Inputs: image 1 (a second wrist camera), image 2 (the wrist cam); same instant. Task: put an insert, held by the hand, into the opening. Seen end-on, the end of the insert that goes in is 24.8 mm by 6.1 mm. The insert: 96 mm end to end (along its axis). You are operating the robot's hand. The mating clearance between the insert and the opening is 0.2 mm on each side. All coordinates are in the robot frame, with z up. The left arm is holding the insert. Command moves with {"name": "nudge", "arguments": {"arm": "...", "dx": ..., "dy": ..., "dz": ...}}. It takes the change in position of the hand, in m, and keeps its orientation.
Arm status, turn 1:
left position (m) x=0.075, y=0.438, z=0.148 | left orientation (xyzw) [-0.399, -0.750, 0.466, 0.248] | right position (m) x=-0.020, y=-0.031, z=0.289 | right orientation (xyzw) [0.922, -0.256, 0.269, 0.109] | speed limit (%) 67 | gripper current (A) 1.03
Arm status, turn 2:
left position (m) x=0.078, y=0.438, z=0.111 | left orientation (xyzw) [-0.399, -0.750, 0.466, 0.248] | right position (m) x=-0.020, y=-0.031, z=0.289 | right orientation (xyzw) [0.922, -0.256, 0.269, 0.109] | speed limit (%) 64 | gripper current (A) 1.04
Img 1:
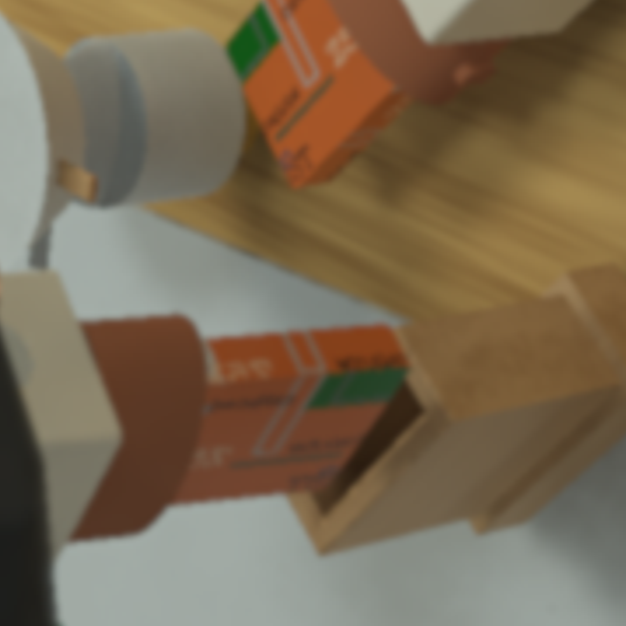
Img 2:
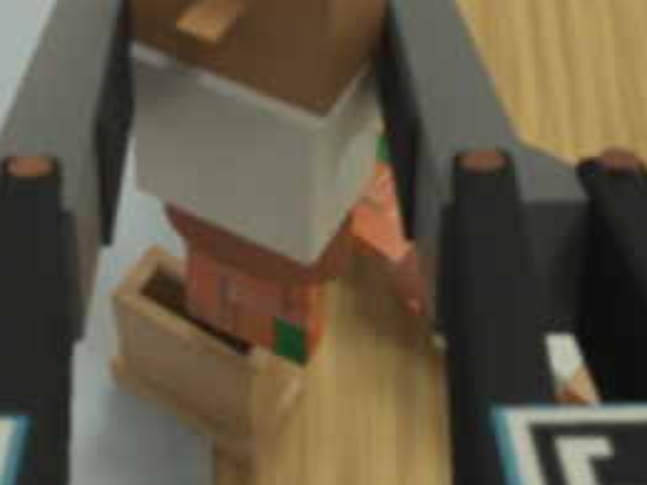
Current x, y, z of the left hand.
x=0.078, y=0.438, z=0.111
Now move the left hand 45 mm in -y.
{"name": "nudge", "arguments": {"arm": "left", "dx": 0.000, "dy": -0.045, "dz": 0.000}}
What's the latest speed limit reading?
64%
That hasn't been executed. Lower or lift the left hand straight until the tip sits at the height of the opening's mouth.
{"name": "nudge", "arguments": {"arm": "left", "dx": 0.000, "dy": 0.000, "dz": -0.009}}
